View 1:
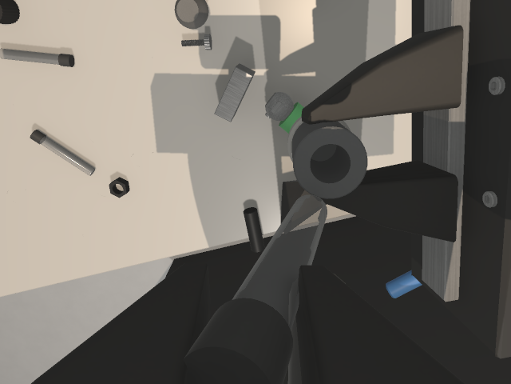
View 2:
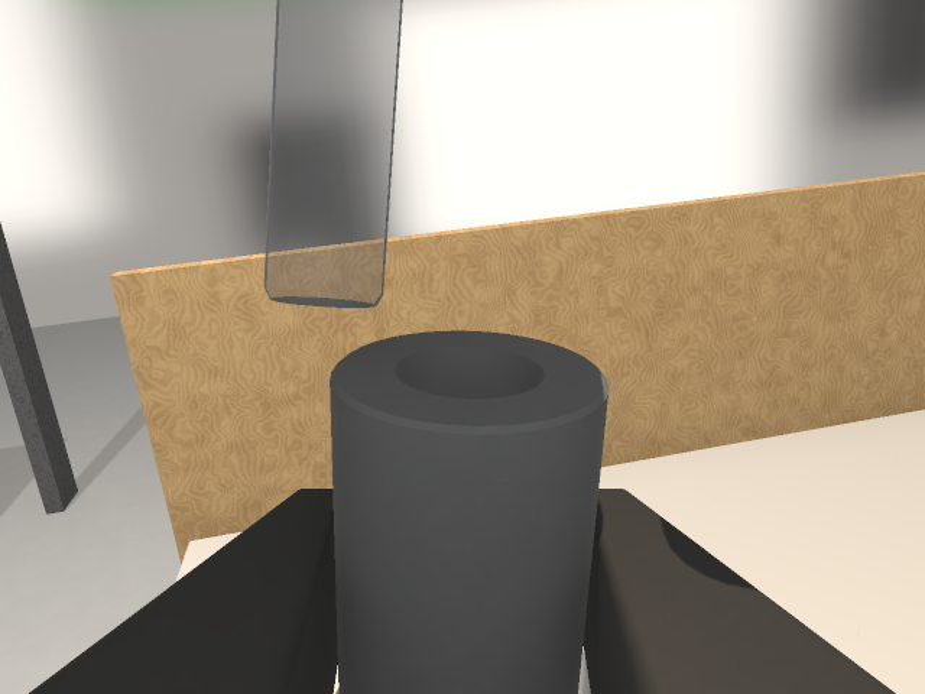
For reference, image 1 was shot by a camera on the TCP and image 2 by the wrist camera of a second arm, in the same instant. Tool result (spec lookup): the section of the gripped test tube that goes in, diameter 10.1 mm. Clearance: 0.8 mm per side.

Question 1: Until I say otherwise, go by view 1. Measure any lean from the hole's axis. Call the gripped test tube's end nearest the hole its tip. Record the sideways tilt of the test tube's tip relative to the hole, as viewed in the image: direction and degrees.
Right, 9.7°
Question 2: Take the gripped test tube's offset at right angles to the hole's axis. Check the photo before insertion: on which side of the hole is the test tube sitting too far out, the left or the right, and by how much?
The left, 10 mm
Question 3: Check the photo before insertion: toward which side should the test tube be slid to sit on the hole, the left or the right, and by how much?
The right, 10 mm
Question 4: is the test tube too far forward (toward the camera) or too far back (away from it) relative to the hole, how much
too far back, 11 mm
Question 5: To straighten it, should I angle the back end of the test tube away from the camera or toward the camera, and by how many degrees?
Away from the camera, 5.3 degrees
